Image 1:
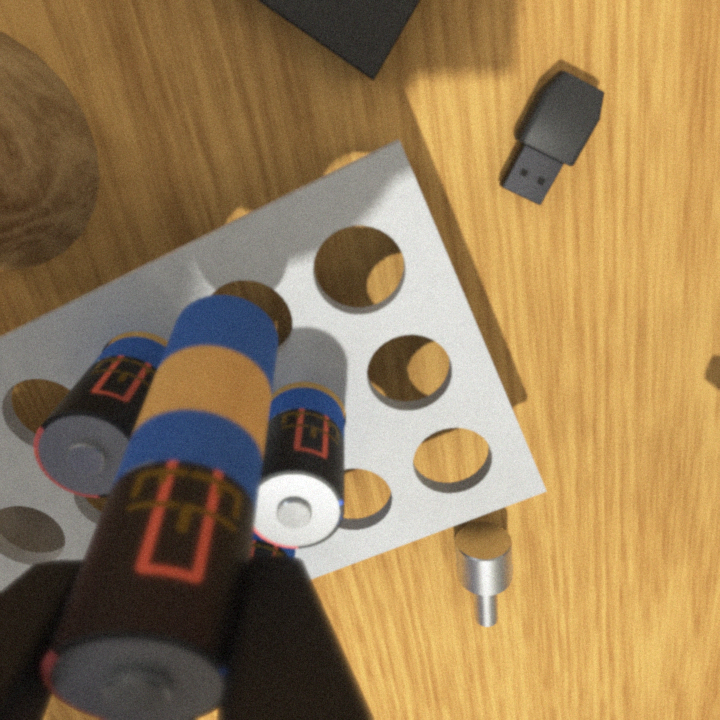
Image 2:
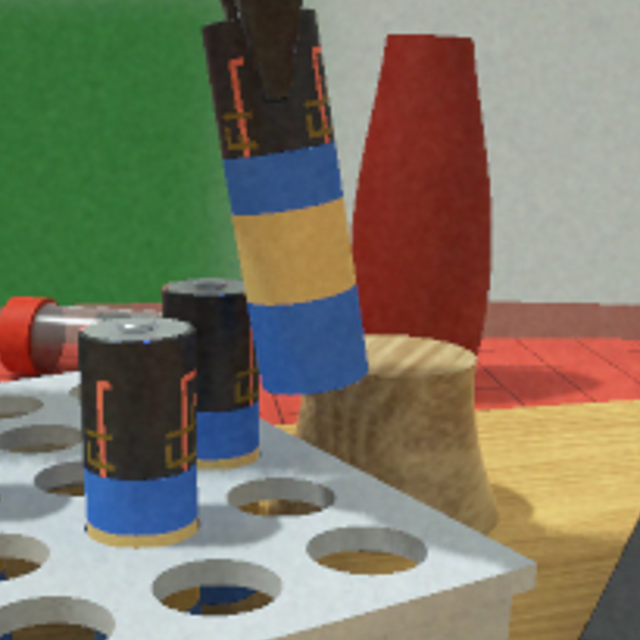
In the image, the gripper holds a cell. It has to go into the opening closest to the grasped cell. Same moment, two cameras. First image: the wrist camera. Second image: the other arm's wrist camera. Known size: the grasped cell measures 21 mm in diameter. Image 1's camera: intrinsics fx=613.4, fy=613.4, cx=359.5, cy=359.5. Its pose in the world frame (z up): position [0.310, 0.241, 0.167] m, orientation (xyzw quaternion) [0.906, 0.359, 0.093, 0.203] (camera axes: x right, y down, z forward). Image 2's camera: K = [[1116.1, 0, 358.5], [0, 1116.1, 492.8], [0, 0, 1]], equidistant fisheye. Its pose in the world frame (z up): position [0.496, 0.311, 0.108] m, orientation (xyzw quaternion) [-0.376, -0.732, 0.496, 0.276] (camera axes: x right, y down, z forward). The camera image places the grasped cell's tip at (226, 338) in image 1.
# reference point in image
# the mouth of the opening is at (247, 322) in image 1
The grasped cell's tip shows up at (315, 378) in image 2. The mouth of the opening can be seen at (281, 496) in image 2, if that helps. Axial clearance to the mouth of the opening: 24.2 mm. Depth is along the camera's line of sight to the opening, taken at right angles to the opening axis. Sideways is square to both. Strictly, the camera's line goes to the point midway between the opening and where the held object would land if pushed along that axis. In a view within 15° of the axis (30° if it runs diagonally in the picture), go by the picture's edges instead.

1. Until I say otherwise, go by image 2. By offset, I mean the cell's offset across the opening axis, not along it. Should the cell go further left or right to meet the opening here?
left
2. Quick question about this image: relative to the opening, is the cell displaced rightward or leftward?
It's displaced rightward.
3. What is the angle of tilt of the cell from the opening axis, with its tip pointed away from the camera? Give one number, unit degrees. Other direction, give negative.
2
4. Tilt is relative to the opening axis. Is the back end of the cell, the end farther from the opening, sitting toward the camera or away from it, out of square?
Toward the camera
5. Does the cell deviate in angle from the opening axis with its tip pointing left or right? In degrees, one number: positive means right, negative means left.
10
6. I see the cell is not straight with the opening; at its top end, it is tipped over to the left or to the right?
It is tipped to the left.
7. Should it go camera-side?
Yes.
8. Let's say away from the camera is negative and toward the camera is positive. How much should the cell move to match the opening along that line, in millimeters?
+1 mm
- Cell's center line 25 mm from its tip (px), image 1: (206, 419)
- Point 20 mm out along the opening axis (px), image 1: (234, 358)
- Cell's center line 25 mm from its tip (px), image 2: (295, 253)
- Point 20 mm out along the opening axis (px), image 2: (281, 400)
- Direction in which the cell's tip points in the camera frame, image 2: [0.14, 0.91, 0.39]
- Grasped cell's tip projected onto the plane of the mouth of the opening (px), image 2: (313, 495)
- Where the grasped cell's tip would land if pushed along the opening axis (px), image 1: (244, 297)
